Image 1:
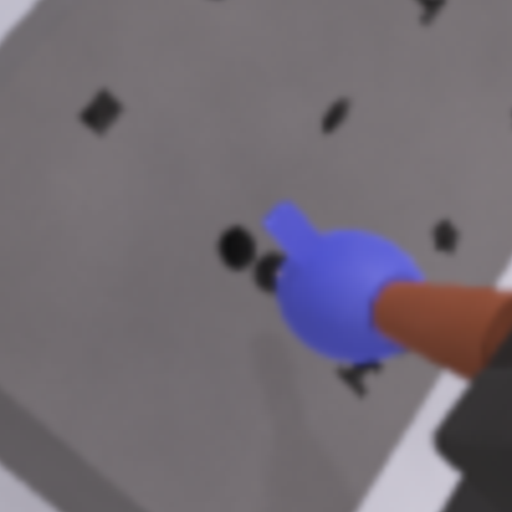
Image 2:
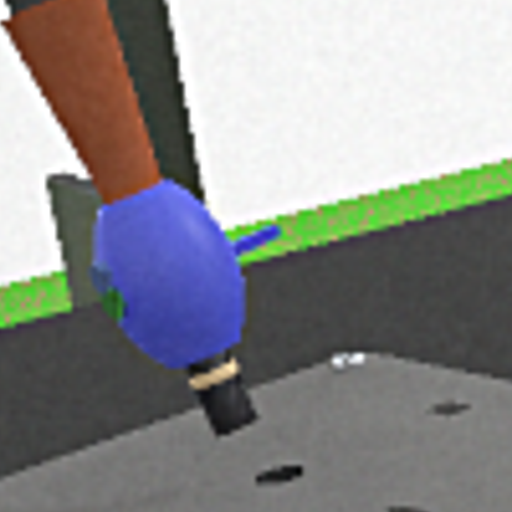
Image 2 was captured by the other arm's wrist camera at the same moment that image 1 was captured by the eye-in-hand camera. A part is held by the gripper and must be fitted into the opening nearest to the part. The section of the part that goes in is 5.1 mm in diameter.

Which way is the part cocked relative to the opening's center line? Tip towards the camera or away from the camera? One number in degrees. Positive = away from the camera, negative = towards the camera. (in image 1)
5
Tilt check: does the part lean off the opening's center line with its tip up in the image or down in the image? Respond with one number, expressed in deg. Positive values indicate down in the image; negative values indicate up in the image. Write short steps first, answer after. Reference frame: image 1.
Tip at (270, 272)
30 mm back along its center line: (410, 313)
If it were straight, that would be at (423, 244)
The difference has a component of 65.4 px down in the image
At about 9.44 px/mm, that's 65.4 / 9.44 = 6.9 mm
Its rear end leans asin(6.9 / 30) = 13° that way, so its tip points up in the image
Final answer: -13
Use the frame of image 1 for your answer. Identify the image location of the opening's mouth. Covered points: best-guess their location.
(237, 248)
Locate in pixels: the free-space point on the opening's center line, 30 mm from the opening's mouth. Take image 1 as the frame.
(380, 218)
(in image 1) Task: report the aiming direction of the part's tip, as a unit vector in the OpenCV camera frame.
[-0.59, -0.17, 0.79]
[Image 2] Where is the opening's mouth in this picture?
(280, 475)
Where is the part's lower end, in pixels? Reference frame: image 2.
(237, 427)
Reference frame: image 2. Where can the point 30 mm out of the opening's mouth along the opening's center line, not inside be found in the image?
(230, 213)
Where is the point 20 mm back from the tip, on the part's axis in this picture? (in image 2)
(163, 260)
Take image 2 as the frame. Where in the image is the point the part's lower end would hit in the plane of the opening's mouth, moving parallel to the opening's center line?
(247, 480)
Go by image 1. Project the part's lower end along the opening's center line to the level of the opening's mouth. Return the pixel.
(243, 277)
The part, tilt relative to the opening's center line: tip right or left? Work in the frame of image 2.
Right
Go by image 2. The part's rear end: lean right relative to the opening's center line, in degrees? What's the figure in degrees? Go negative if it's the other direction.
-12
